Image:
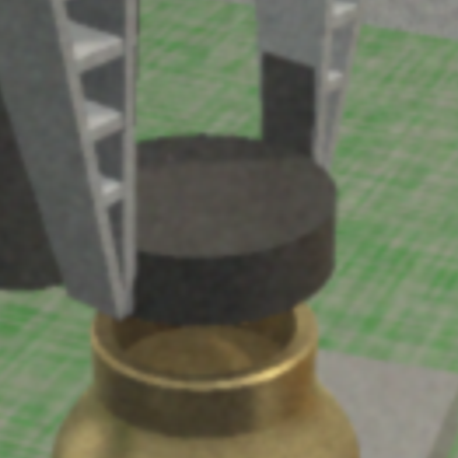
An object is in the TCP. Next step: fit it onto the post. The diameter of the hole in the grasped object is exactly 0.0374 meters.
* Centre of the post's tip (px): [204, 323]
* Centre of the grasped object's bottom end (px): [203, 259]
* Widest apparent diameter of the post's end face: 218 px
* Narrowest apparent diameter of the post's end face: 112 px
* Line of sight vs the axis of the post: 59 degrees
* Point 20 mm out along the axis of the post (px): [202, 211]
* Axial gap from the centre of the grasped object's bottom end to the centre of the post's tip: 12 mm
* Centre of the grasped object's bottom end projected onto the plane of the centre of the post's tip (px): [204, 323]
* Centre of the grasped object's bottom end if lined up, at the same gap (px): [203, 259]
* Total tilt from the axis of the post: 0 degrees
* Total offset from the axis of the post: 0 mm
